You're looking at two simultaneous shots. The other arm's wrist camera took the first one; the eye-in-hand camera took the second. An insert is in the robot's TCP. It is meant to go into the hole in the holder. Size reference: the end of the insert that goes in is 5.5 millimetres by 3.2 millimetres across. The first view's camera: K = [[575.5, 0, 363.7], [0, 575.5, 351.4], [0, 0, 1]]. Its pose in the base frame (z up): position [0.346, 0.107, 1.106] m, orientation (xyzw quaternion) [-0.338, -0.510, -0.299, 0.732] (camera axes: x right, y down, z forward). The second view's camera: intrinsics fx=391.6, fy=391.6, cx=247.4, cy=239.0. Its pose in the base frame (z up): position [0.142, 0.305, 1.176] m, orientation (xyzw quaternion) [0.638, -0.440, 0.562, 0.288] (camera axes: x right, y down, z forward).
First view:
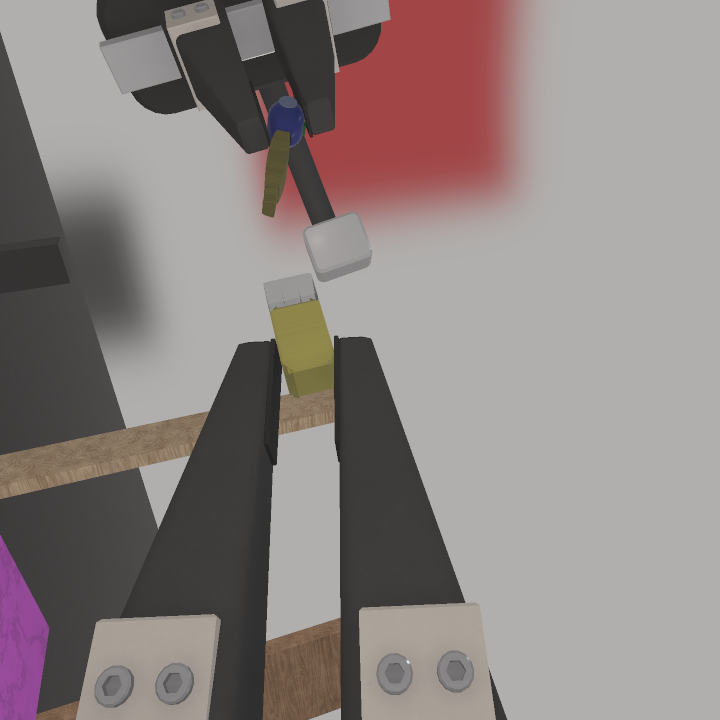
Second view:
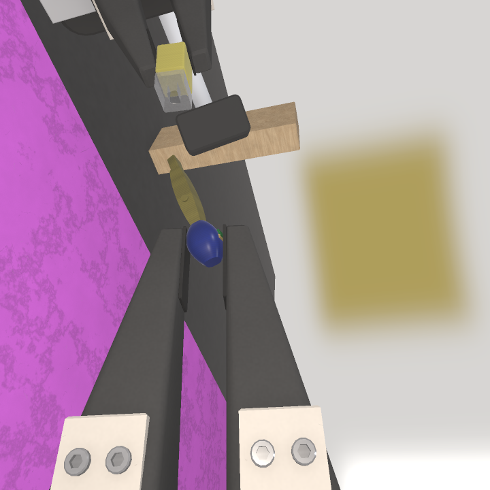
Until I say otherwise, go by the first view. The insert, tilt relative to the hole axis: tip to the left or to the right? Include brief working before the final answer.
Tip at x=268, y=209
30 mm back along its center line: x=283, y=135
If it were straight, that would be at x=250, y=140
The difference has a component of 33.1 px to the right
At about 3.53 px/mm, that's 33.1 / 3.53 = 9.4 mm
Its back end leans asin(9.4 / 30) = 18° that way, so its tip points to the left
Answer: left
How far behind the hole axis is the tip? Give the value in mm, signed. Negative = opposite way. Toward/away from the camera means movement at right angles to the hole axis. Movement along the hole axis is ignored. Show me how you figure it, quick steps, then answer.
Tip at x=268, y=209, hole at x=291, y=296
Gap along the axis ≈ 27.5 mm
Pushed straight in, it lands at x=288, y=287
Its miss has a component of 9.1 px toward the viewer
Scale that way ≈ 2.89 px/mm
Offset = 9.1 / 2.89 = 3.1 mm
Answer: -3.1
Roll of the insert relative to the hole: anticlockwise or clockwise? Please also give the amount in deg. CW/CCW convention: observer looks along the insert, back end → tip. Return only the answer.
anticlockwise, 12°
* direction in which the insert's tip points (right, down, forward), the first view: [-0.05, 0.83, -0.55]
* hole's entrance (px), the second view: x=173, y=97
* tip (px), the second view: x=173, y=160
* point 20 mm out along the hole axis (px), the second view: x=171, y=138
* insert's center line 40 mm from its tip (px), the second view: x=210, y=255
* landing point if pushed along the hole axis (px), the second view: x=175, y=104
